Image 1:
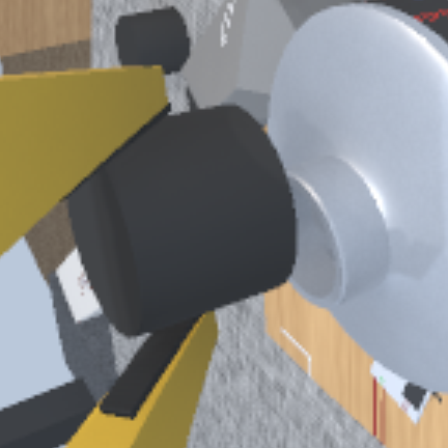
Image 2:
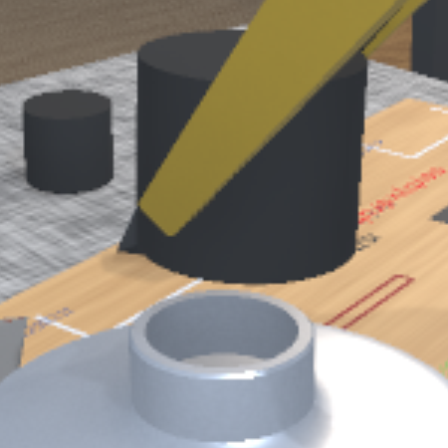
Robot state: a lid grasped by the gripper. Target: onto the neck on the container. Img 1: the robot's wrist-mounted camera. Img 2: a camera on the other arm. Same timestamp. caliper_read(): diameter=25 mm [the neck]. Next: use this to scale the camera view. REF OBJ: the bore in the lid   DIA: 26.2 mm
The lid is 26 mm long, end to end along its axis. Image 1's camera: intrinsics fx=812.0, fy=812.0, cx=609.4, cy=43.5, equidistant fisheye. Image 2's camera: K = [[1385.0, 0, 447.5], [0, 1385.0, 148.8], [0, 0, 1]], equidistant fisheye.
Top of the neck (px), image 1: (299, 241)
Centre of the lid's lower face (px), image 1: (246, 197)
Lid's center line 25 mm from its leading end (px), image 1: (105, 235)
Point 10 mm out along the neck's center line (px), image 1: (250, 261)
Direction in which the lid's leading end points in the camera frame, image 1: [0.58, -0.12, 0.81]
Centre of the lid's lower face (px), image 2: (245, 242)
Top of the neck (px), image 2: (221, 329)
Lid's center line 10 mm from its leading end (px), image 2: (248, 173)
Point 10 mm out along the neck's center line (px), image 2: (220, 261)
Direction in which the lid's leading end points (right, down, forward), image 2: [-0.08, 0.95, 0.29]
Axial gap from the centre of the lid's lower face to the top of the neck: 8.2 mm
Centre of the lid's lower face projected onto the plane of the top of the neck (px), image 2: (246, 296)
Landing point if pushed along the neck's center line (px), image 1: (288, 183)

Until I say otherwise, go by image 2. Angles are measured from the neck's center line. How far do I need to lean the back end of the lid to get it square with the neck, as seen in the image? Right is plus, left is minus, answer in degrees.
-2°

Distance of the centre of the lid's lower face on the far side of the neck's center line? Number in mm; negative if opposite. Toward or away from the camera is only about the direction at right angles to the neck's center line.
10.0

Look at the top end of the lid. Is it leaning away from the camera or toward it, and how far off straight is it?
Away from the camera, 3 degrees

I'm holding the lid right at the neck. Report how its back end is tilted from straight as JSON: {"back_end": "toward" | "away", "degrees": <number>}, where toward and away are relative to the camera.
{"back_end": "away", "degrees": 3}
